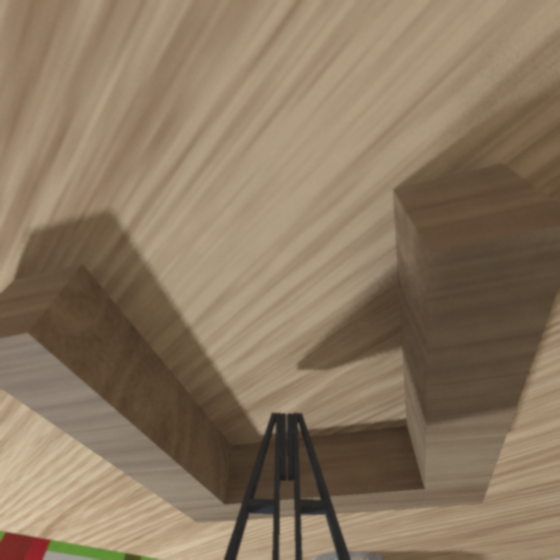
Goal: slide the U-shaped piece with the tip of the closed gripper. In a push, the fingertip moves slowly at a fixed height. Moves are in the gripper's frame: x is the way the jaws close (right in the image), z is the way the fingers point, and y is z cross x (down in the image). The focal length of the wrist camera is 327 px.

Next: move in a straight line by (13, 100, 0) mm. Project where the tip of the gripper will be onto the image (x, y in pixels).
(310, 503)

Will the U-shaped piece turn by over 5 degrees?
No.
